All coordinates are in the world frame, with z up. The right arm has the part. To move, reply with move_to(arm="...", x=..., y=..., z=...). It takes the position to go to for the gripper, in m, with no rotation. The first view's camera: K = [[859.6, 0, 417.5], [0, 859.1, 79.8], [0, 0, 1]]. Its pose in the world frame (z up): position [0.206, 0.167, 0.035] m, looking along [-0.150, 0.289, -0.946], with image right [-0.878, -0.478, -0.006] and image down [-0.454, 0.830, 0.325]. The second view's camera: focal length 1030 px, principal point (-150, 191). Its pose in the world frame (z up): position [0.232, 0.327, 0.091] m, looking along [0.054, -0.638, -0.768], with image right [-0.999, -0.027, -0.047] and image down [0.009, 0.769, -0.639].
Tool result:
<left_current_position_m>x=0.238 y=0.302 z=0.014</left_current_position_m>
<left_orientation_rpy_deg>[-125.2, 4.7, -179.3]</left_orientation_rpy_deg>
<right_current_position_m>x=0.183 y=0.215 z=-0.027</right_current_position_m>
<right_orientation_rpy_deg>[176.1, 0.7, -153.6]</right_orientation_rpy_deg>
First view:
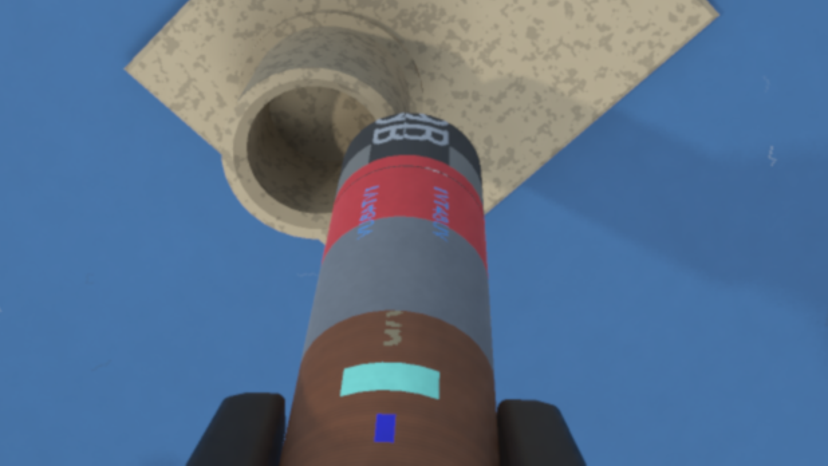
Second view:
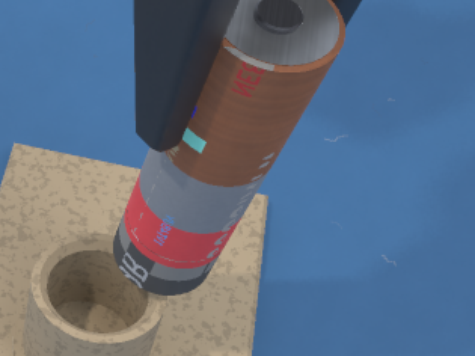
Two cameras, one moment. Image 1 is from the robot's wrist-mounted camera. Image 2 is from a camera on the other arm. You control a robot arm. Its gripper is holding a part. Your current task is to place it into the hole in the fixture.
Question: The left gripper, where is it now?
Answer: x=0.238 y=0.302 z=0.014
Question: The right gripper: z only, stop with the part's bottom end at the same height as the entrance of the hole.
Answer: move_to(arm="right", x=0.183, y=0.215, z=-0.030)
